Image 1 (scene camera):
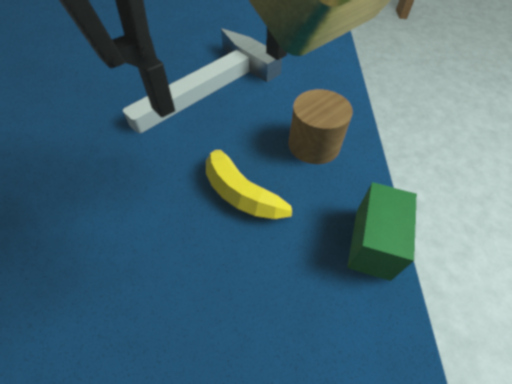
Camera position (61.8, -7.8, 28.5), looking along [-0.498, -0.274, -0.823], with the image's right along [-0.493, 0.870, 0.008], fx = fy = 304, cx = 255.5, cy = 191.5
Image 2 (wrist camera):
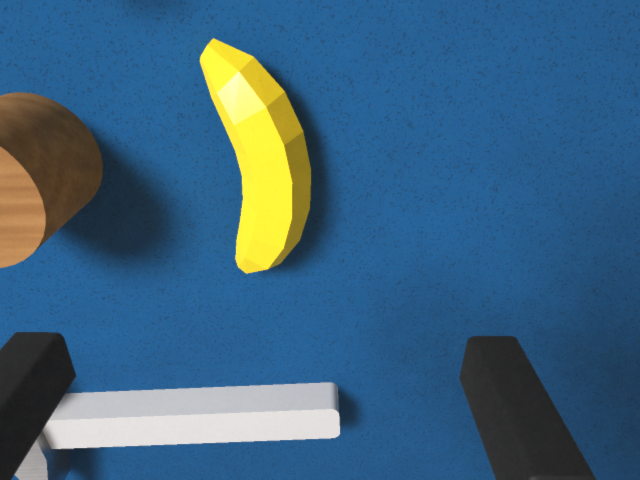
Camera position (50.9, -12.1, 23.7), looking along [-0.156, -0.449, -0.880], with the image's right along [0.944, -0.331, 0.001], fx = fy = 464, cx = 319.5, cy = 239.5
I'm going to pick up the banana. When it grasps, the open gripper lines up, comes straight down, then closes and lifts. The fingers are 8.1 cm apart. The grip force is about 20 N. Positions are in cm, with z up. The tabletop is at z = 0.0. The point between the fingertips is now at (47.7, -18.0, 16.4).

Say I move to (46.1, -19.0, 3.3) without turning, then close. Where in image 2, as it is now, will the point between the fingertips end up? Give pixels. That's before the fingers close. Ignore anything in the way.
(271, 186)

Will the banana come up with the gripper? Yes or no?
No
